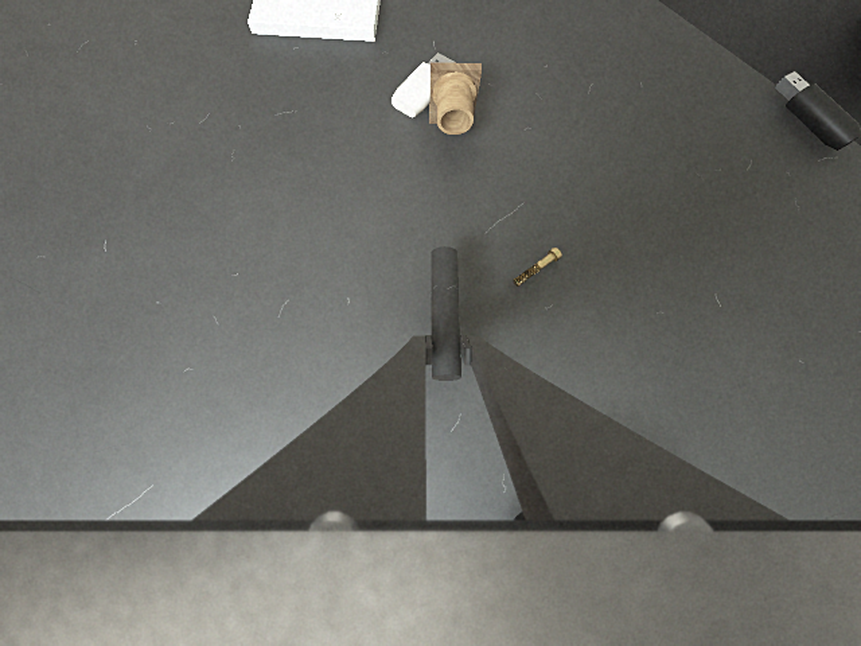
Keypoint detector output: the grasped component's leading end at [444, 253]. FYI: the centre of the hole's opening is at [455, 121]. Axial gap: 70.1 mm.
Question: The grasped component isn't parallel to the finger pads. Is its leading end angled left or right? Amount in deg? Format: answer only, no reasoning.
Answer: 0 degrees
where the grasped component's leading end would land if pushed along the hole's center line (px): [441, 120]

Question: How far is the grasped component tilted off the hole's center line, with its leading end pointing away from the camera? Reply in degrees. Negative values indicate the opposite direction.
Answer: 3

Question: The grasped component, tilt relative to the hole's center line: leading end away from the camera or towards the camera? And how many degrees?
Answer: away, 3 degrees
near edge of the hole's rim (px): [455, 109]
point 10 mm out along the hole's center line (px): [455, 138]
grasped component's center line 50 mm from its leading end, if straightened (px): [446, 371]
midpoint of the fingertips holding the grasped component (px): [445, 343]
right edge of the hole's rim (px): [469, 120]
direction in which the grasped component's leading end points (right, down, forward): [0.00, -0.93, 0.36]
